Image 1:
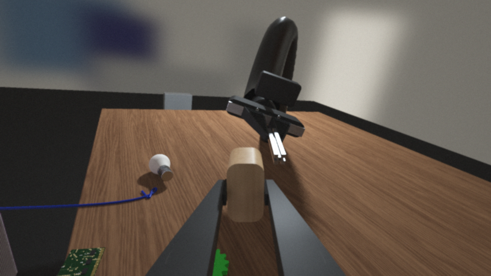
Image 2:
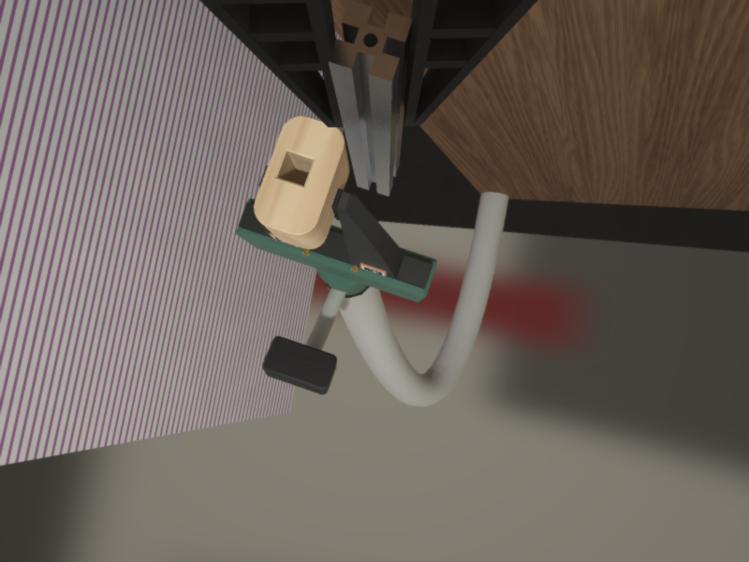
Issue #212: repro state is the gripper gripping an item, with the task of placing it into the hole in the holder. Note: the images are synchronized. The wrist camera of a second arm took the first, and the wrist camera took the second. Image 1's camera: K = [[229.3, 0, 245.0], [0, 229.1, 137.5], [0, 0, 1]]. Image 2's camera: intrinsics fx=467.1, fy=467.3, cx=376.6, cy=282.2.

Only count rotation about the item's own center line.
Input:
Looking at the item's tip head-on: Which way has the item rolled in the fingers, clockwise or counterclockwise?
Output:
Counterclockwise
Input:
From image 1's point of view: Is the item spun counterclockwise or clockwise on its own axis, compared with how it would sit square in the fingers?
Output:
Counterclockwise
